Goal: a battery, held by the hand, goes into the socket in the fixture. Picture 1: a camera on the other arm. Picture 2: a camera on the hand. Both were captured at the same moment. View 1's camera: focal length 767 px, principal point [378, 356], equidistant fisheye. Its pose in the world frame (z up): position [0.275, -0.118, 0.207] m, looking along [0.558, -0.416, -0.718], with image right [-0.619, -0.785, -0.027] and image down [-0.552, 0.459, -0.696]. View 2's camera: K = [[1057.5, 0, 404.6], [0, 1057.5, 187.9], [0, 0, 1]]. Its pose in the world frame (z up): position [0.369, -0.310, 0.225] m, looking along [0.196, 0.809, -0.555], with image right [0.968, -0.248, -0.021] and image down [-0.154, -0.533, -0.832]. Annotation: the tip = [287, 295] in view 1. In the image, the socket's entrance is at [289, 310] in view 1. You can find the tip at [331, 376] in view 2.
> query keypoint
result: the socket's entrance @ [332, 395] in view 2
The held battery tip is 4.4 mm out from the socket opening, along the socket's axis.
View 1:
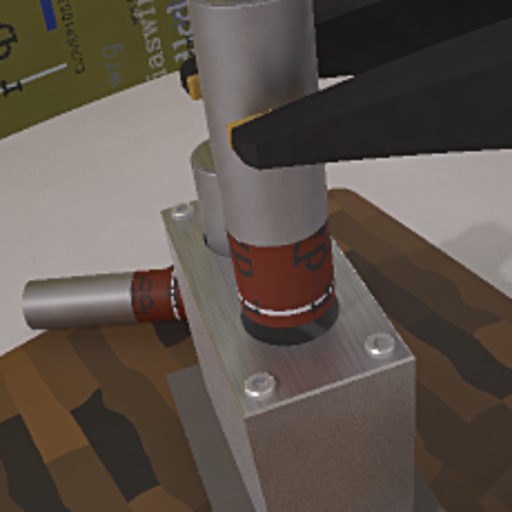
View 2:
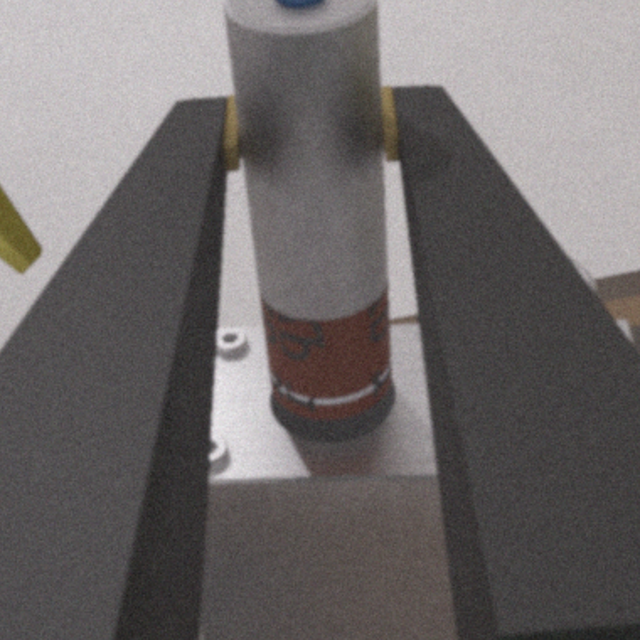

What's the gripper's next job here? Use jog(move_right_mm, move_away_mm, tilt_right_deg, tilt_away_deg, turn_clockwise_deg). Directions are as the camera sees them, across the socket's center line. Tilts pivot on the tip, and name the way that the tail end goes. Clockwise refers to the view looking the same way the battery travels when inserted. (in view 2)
jog(0.0, 0.0, 0, 0, 0)
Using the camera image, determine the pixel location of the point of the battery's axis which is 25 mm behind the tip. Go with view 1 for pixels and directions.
[274, 201]
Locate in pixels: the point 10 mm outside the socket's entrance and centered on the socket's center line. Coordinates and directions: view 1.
[285, 276]
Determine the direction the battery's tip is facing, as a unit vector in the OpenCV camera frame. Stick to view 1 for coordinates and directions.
[0.03, 0.70, 0.72]
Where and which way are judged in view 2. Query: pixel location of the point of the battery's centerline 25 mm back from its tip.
[322, 261]
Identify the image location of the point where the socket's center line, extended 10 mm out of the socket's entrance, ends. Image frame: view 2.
[329, 352]
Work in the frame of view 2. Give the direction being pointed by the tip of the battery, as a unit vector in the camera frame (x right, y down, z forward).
[0.02, 0.83, 0.55]
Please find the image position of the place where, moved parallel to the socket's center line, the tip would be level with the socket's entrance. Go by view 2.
[332, 395]
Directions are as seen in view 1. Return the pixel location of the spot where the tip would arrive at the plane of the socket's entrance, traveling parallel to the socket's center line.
[289, 310]
